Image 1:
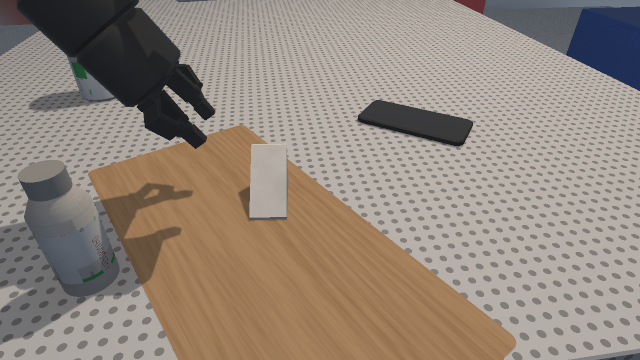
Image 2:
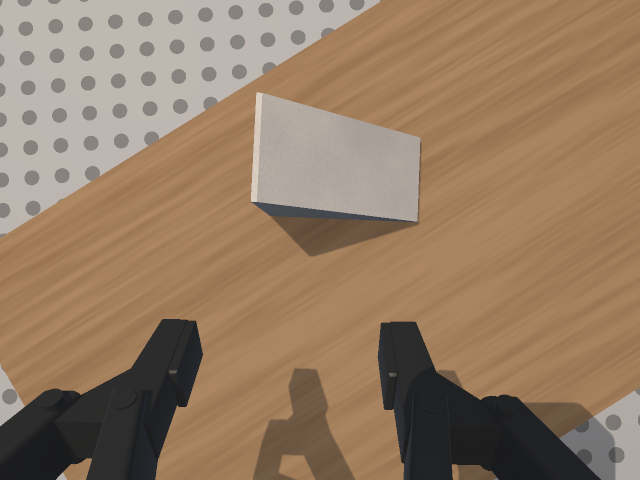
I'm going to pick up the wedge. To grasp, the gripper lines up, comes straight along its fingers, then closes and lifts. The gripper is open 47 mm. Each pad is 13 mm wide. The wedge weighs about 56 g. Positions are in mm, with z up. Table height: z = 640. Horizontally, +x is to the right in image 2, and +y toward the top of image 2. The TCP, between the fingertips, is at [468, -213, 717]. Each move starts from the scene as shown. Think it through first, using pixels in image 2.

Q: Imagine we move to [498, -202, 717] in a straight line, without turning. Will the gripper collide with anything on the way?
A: Path of the gripper's tip: [289, 338] to [406, 292]
Height above the table: 77 mm to 77 mm
Nothing is in the way.
Answer: No.

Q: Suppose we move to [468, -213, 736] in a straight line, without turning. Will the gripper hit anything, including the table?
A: Path of the gripper's tip: [289, 338] to [281, 353]
Height above the table: 77 mm to 96 mm
Nothing is in the way.
Answer: No
